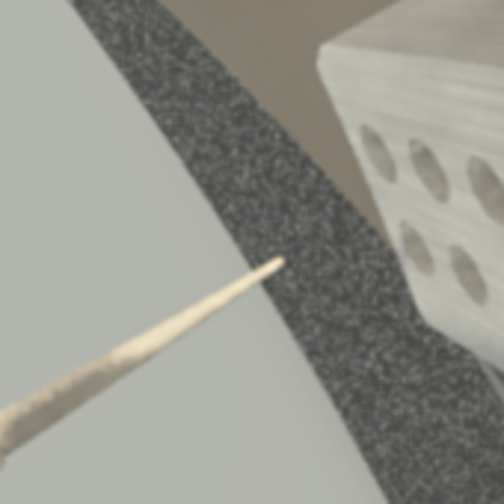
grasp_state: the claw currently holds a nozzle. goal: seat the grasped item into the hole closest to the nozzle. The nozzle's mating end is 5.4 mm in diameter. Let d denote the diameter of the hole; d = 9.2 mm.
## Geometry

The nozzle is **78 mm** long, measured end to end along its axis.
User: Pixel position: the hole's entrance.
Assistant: [429, 171]
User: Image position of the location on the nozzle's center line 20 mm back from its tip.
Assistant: [147, 345]
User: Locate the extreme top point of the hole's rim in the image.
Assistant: [411, 139]
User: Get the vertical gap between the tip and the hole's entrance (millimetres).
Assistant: 24
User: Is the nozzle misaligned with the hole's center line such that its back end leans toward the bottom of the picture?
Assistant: Yes
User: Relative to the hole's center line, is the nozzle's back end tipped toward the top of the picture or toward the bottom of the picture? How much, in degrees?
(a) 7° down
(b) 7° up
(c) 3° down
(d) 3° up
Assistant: c
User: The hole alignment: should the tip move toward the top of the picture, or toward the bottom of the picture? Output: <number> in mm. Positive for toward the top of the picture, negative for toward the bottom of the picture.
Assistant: 0
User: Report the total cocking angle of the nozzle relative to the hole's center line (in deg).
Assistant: 3
